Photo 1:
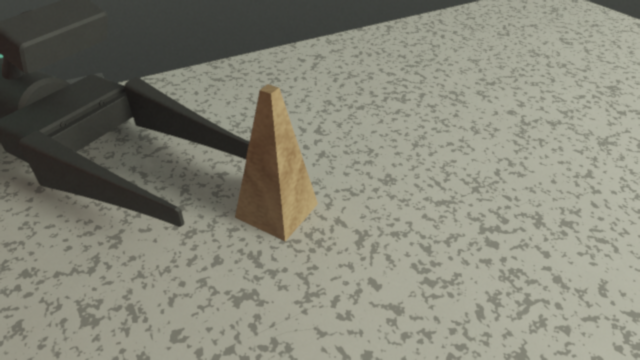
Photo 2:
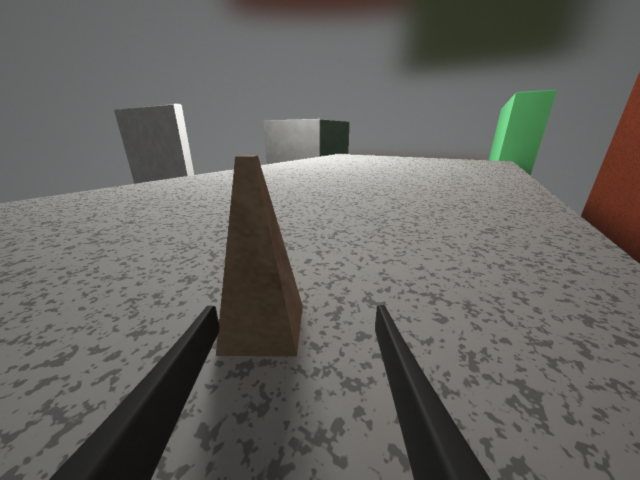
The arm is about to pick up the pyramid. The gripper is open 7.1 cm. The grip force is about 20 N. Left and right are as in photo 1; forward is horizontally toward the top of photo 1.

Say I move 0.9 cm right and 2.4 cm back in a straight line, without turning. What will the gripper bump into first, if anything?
The pyramid
